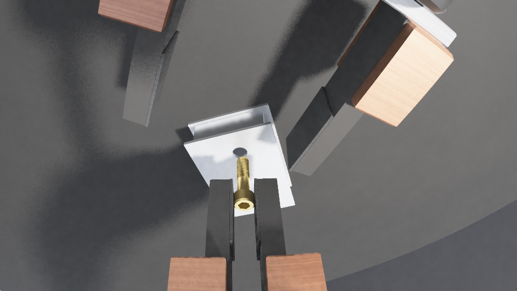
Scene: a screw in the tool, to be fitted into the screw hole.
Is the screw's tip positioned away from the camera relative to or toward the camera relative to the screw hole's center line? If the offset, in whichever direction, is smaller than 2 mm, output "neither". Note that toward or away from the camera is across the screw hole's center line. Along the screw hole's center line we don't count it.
Away
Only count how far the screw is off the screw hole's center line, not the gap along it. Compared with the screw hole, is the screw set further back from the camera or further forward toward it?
Further back
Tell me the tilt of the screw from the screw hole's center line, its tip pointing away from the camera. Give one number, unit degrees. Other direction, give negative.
0
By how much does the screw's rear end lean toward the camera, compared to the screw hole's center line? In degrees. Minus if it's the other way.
0
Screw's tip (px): (243, 160)
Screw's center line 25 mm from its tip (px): (244, 202)
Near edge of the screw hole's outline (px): (239, 147)
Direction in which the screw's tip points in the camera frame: [-0.05, -0.68, 0.73]
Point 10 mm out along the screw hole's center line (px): (240, 168)
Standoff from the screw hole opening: 2.1 mm
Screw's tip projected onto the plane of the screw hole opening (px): (242, 157)
